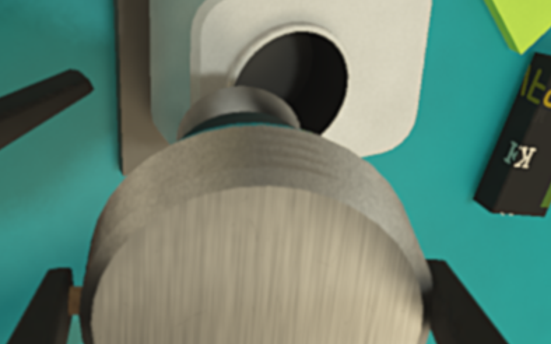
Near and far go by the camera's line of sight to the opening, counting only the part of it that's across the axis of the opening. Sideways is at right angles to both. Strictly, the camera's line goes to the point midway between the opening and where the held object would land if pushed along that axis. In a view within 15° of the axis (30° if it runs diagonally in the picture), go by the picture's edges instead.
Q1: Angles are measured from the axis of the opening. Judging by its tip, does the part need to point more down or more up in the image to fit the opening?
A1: down
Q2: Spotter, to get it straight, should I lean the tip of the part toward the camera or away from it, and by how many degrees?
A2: Toward the camera, 16°
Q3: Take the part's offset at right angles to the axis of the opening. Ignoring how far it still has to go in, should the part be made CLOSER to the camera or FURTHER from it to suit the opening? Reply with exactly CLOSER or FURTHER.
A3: FURTHER
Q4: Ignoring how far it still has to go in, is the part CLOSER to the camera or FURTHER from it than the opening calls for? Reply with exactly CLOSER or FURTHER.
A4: CLOSER
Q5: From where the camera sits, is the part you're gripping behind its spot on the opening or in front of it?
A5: In front
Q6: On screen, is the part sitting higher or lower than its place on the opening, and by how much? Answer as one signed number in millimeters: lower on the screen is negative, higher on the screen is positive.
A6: -16.4 mm
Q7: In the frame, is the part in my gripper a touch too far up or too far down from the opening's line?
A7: down
